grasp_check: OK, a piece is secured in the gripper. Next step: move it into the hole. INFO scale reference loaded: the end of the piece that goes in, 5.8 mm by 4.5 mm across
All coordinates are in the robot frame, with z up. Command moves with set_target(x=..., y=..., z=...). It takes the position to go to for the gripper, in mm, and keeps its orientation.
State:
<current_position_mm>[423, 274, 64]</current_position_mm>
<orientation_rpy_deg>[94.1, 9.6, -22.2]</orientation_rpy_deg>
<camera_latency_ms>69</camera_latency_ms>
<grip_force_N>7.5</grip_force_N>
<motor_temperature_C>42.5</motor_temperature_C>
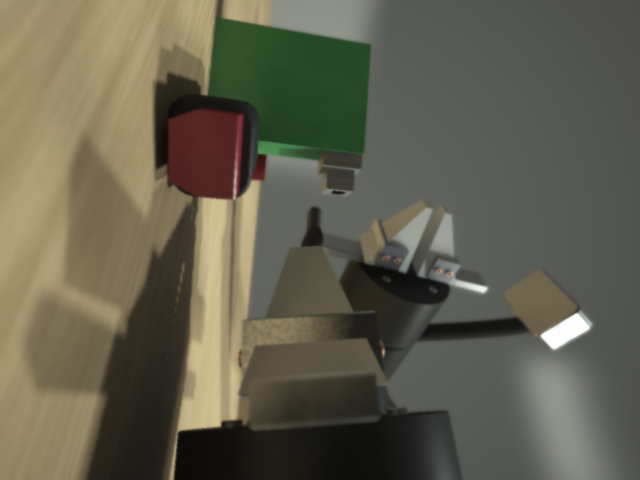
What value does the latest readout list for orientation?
[94.1, 9.6, -22.2]

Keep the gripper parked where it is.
set_target(x=423, y=274, z=64)
